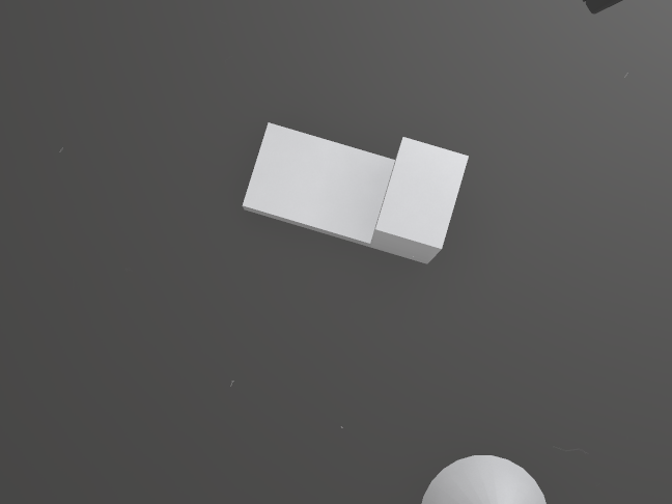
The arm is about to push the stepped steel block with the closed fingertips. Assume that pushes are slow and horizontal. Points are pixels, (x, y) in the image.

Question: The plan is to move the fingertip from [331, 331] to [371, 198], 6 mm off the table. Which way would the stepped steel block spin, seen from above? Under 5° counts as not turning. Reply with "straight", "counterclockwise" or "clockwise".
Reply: clockwise
